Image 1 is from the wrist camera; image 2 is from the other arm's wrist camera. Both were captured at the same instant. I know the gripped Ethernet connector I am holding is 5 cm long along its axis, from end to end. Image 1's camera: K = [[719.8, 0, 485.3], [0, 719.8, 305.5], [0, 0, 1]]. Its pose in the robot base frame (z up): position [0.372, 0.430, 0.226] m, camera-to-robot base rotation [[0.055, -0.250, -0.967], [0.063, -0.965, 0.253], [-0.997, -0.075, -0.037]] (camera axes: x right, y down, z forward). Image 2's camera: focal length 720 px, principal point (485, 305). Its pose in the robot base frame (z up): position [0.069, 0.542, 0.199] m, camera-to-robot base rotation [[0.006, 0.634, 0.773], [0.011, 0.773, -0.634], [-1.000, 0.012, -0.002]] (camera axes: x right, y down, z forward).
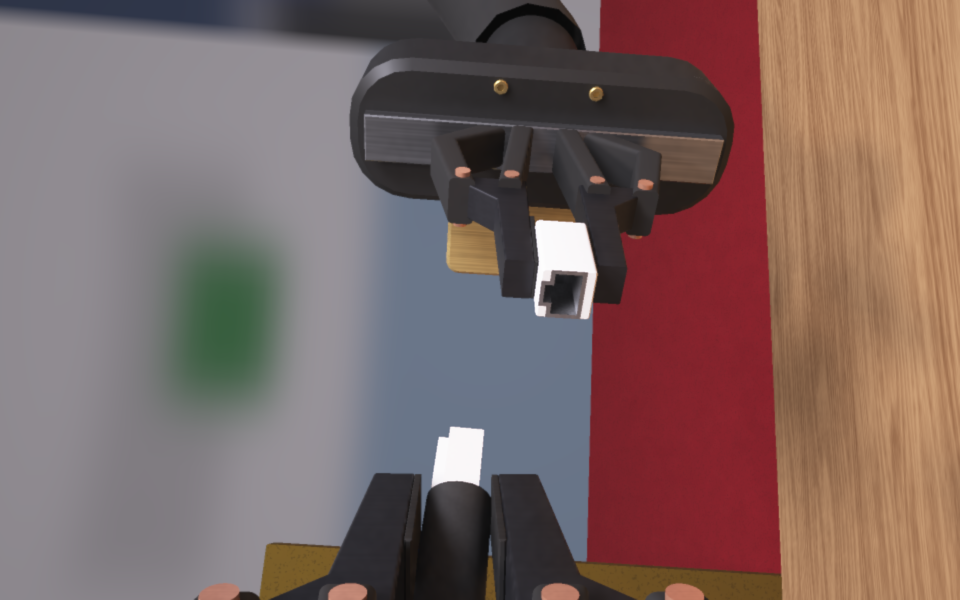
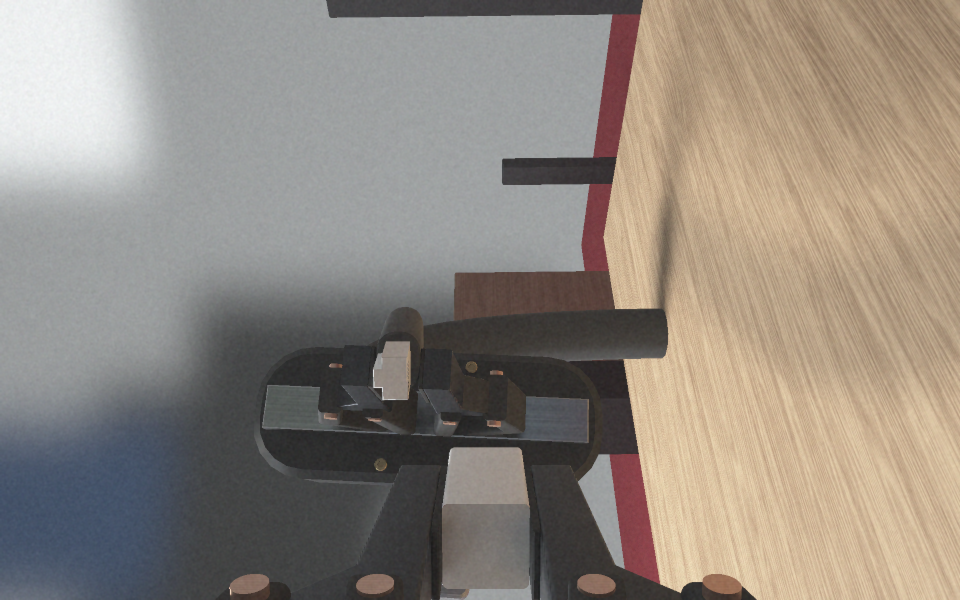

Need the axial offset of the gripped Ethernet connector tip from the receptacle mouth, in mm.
46 mm
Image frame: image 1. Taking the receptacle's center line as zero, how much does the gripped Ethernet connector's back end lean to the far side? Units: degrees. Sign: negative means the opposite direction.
3
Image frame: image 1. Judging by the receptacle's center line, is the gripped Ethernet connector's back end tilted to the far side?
Yes
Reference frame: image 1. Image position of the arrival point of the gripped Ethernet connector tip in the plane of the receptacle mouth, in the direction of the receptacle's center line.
(471, 317)
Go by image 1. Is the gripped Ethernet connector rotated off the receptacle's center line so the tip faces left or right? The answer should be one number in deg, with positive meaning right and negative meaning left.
4
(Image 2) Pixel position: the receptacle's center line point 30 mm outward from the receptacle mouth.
(485, 431)
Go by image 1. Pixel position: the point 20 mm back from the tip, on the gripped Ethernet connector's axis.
(456, 531)
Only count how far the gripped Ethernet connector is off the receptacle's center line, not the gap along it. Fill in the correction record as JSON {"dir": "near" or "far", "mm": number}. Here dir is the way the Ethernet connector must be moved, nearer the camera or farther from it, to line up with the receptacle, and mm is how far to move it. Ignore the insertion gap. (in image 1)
{"dir": "near", "mm": 5}
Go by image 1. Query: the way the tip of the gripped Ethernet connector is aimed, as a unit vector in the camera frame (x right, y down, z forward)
[0.06, -0.60, 0.79]
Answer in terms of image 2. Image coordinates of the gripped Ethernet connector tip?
(394, 378)
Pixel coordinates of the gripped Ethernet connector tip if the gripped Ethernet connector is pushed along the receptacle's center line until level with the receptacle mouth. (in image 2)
(364, 440)
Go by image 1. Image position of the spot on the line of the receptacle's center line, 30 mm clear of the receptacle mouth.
(578, 370)
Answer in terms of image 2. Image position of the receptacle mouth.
(485, 482)
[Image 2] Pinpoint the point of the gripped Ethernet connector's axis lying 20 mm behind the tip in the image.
(399, 356)
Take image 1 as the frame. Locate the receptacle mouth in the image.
(566, 294)
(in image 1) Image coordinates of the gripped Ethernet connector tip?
(465, 447)
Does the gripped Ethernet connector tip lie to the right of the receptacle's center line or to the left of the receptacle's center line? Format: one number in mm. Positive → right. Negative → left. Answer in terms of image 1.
-24
